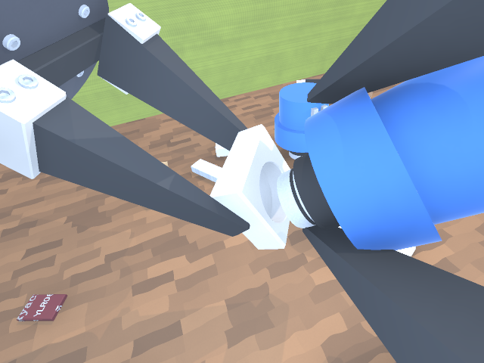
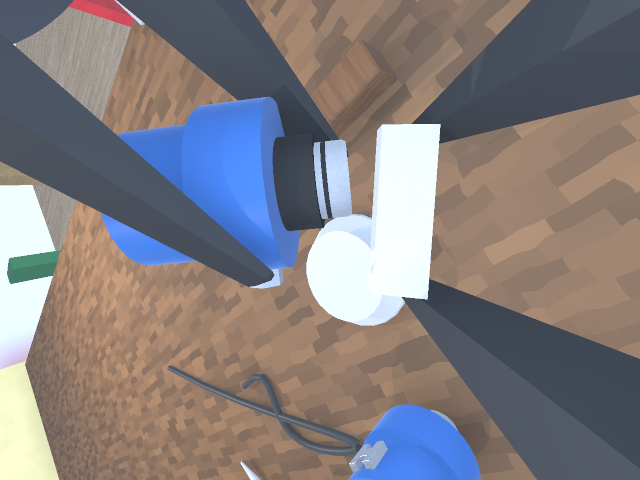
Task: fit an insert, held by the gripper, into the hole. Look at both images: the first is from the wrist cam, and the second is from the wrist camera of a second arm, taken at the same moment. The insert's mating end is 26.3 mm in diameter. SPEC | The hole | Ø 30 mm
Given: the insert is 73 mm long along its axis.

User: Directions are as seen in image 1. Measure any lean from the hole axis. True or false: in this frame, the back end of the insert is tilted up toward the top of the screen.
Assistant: True

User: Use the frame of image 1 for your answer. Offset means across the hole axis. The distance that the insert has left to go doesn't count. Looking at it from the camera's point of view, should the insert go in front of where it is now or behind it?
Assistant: behind

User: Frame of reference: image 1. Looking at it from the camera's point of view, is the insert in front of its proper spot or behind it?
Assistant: front

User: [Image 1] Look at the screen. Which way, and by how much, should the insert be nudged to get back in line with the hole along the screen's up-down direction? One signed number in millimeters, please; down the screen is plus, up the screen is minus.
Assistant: -5.3 mm

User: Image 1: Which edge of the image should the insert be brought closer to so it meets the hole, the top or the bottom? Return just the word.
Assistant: top
